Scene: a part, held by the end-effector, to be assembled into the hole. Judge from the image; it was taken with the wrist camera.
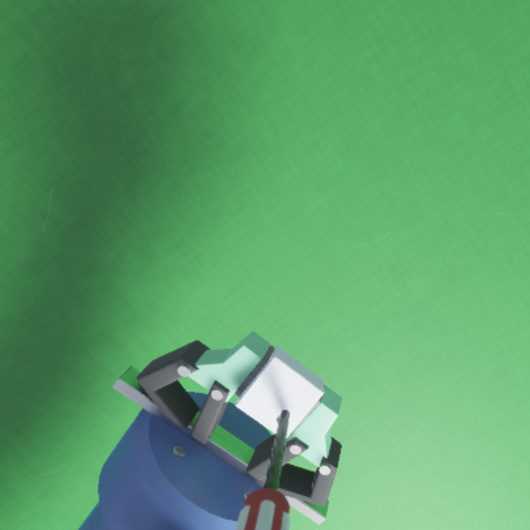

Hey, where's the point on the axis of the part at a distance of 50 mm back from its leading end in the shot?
(274, 470)

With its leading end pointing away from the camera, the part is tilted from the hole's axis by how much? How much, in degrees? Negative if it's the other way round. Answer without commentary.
2

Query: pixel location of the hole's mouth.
(281, 420)

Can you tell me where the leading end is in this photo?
(285, 413)

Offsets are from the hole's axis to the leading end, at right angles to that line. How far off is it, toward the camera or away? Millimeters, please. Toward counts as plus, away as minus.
+2.9 mm

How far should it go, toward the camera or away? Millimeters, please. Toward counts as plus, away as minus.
-2.9 mm

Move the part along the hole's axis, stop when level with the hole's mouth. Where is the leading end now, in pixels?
(285, 413)

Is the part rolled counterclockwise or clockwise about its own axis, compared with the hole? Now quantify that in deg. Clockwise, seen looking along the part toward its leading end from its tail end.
Can't tell exactly from this view: somewhere between 3° clockwise and 30° counterclockwise. A closer look or another angle would help.
